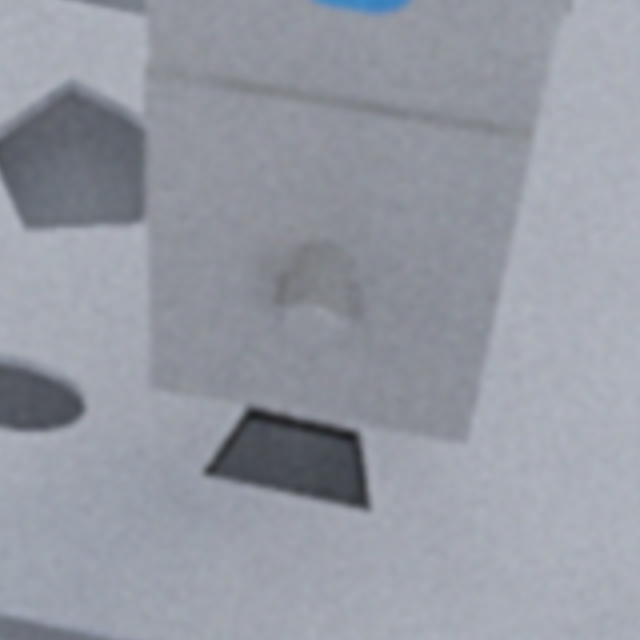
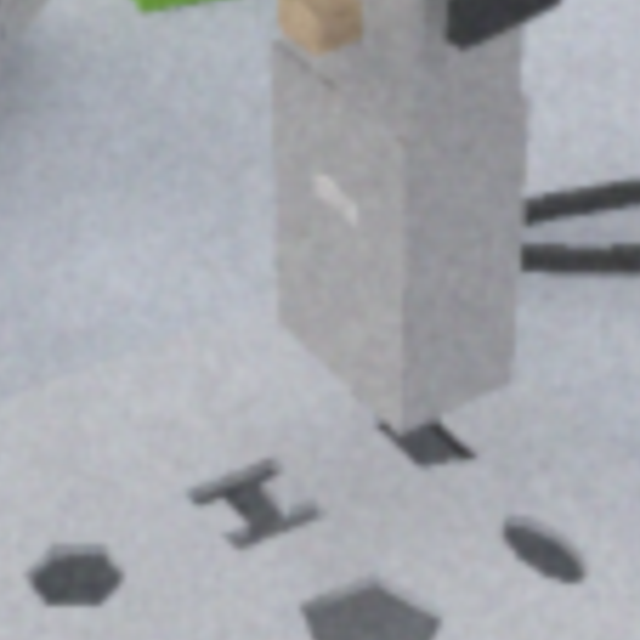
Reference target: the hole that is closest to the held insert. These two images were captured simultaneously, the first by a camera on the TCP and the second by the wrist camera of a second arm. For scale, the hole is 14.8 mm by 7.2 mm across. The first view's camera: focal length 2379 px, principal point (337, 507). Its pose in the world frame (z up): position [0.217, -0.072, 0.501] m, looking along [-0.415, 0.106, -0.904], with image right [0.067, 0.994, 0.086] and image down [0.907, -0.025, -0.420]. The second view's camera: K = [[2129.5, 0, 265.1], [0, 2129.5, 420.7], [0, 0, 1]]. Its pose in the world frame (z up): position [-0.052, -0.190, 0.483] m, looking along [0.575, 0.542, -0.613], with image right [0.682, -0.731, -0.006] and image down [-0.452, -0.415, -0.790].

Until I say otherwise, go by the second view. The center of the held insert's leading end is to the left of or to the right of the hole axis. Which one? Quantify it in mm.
4.0 mm left

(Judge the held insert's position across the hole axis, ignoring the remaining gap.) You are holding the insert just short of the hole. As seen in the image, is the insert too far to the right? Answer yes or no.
No

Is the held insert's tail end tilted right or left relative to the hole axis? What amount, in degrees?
1 degree left

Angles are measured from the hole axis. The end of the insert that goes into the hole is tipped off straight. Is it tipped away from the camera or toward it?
away

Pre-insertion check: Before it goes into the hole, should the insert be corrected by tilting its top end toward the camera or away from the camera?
Its top end should be tilted 3° away from the camera.

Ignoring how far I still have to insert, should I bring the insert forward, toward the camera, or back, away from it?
I should bring it back.

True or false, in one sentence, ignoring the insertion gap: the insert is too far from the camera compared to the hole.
False, it is not too far from the camera.

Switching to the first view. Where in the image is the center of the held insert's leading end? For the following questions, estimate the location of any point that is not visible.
(320, 383)

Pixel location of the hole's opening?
(295, 455)

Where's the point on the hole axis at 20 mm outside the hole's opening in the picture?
(312, 348)

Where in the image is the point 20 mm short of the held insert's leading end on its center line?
(333, 256)

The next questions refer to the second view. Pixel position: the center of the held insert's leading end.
(391, 404)

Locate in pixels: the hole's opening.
(420, 436)

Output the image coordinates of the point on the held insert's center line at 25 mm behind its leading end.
(394, 248)

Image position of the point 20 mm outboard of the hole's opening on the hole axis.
(427, 312)

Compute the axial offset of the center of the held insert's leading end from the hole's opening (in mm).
6.5

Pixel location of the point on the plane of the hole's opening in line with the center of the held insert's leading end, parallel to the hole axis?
(390, 443)

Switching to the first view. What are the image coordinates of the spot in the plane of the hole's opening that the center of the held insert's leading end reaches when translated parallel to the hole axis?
(314, 416)

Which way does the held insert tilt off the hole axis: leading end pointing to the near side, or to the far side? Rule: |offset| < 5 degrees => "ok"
ok

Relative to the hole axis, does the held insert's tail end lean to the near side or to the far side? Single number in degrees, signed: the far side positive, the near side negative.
3
